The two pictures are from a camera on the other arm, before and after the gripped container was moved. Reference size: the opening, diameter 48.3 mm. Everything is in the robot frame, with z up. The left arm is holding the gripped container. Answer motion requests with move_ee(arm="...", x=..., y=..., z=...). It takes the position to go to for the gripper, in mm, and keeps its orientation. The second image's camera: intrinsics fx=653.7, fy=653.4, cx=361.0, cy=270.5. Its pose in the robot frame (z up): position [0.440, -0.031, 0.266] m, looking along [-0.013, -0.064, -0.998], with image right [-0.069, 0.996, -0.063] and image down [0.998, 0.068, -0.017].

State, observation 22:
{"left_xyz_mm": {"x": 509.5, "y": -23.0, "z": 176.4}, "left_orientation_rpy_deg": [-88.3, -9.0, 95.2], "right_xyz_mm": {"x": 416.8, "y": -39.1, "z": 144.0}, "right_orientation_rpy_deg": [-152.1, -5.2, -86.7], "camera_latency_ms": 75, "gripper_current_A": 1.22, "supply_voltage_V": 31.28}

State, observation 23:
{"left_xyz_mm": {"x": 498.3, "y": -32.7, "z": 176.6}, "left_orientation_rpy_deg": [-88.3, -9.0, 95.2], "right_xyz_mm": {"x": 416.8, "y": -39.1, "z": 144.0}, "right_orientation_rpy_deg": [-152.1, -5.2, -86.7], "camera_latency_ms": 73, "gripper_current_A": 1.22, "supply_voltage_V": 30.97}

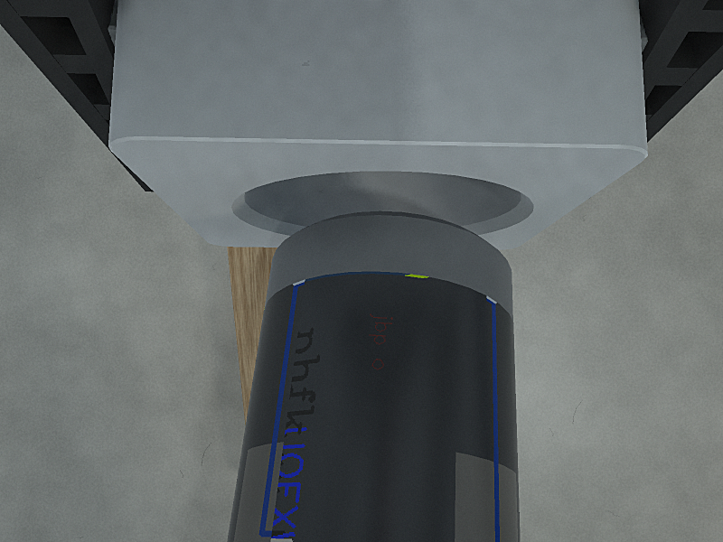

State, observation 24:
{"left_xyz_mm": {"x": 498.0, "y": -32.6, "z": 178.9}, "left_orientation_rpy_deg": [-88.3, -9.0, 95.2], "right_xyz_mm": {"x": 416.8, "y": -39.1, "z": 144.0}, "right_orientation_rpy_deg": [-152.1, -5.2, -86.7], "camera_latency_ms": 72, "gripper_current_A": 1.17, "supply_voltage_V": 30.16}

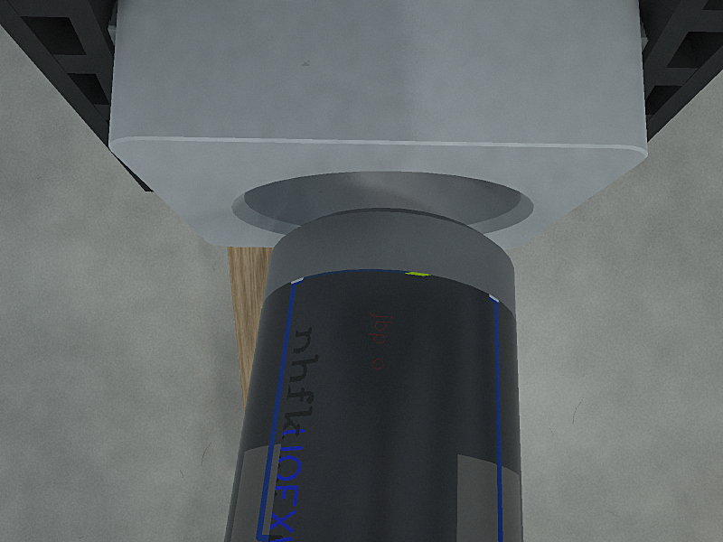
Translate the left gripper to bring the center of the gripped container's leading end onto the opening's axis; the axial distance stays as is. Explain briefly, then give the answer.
Now at {"x": 498.0, "y": -32.6, "z": 178.9}
Move by {"x": -0.1, "y": -1.7, "z": 2.0}
x: 498.0 - 0.1 = 497.9
y: -32.6 - 1.7 = -34.3
z: 178.9 + 2.0 = 180.9
Answer: move_ee(arm="left", x=497.9, y=-34.3, z=180.9)
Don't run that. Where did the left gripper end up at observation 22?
{"x": 509.5, "y": -23.0, "z": 176.4}
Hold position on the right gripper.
move_ee(arm="right", x=416.8, y=-39.1, z=144.0)
